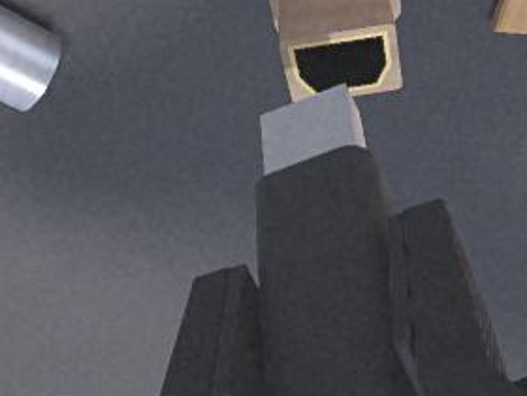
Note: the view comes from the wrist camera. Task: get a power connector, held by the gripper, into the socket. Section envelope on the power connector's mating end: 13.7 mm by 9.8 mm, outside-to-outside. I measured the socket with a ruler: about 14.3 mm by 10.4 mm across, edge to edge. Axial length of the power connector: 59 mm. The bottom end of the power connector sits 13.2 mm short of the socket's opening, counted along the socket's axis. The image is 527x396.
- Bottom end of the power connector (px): [314, 122]
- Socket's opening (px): [342, 65]
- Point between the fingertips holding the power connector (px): [341, 296]
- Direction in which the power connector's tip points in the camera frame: [-0.09, -0.65, 0.76]
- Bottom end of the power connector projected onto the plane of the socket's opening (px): [309, 61]
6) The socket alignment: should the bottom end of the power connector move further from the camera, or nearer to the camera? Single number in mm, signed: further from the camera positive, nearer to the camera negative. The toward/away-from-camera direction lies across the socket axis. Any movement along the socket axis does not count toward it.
1.6
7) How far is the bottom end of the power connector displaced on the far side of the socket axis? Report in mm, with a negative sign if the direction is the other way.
-1.6
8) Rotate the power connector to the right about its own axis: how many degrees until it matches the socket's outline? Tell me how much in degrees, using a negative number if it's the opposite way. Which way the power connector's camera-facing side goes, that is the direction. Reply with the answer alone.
13
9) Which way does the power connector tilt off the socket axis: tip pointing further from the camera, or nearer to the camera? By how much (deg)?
Further, 10°
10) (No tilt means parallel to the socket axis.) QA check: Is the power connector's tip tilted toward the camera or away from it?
The tip is tilted 10° away from the camera.
